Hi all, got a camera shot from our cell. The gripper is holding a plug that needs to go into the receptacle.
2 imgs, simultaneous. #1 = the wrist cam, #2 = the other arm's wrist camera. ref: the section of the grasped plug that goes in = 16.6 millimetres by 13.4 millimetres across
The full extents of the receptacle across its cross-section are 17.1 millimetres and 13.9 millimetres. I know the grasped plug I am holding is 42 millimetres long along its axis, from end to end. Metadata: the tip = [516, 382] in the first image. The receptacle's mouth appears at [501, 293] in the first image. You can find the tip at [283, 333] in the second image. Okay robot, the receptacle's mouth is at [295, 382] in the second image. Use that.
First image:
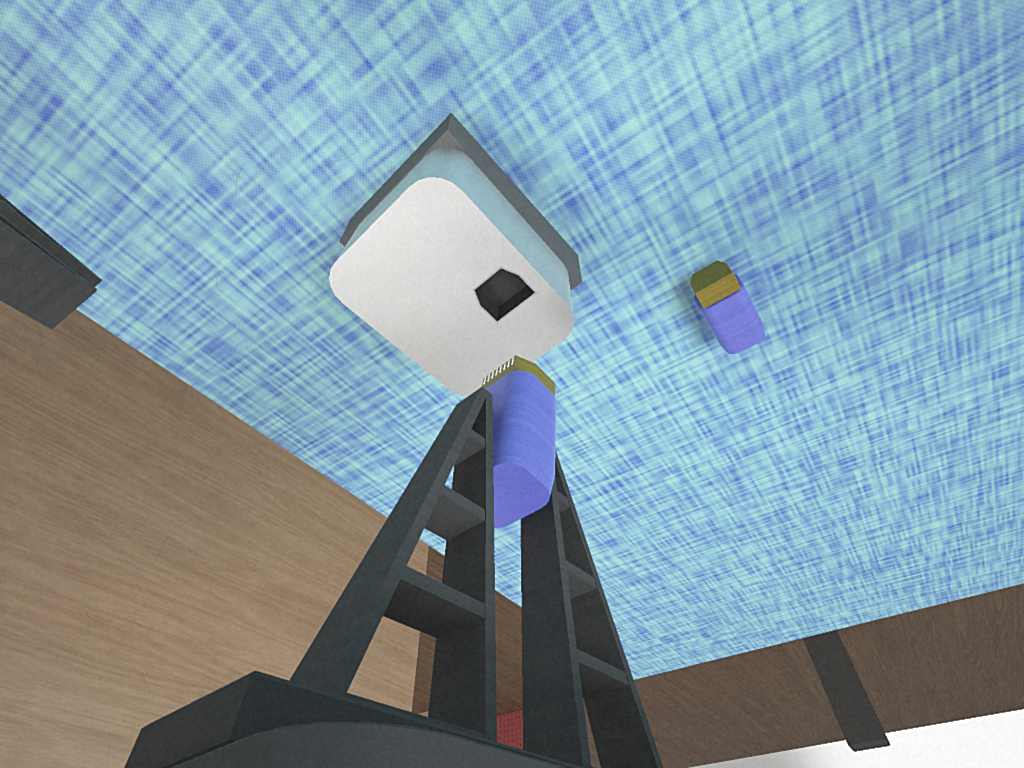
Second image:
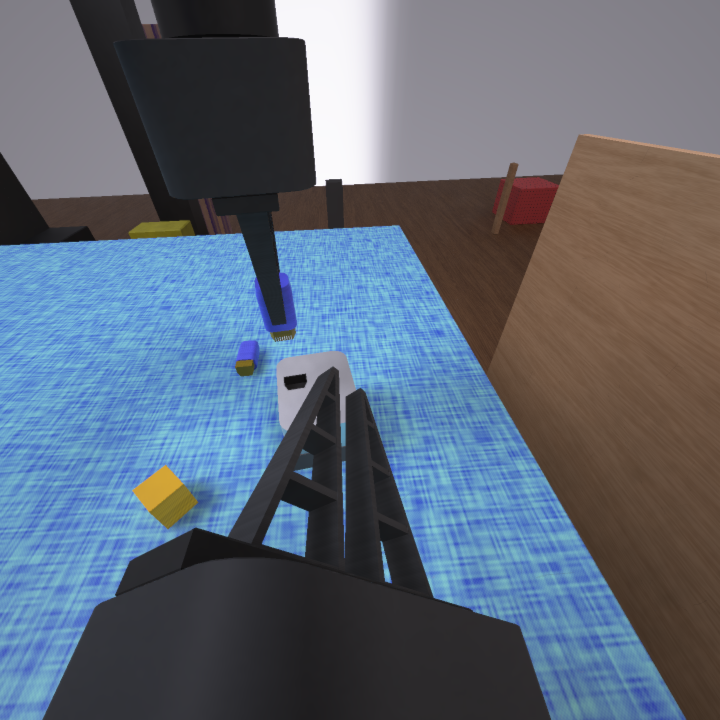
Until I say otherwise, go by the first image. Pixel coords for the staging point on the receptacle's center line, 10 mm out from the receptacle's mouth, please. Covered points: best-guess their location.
[500, 309]

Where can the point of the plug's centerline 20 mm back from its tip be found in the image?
[510, 429]

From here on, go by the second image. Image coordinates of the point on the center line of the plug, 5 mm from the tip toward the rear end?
[282, 328]

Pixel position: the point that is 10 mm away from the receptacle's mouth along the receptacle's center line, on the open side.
[293, 373]

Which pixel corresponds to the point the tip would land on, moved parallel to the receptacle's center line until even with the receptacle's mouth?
[292, 376]

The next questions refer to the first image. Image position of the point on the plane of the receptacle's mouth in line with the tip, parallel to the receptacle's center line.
[518, 302]

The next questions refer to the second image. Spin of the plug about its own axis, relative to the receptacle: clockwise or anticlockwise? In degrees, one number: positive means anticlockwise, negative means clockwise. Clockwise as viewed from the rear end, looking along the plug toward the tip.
0

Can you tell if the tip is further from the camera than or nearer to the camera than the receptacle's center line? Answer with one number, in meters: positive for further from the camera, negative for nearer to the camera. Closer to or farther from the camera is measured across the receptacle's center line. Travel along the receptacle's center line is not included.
+0.006

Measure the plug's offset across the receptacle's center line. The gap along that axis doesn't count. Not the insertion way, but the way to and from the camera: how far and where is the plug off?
6 mm too far from the camera

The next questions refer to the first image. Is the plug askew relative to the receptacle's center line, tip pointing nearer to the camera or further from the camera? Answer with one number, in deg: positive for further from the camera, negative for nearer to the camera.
+4

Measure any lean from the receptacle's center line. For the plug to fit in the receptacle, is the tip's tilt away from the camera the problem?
Yes
